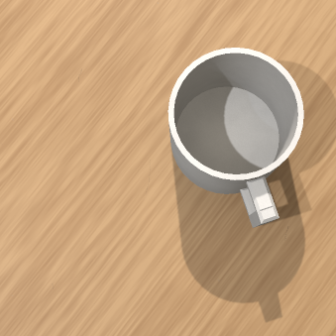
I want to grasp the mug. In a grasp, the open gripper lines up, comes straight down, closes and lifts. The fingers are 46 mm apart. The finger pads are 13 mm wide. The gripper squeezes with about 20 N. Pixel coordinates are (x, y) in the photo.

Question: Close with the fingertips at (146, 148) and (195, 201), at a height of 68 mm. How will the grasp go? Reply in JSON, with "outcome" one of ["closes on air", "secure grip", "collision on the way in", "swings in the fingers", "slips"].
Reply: {"outcome": "closes on air"}
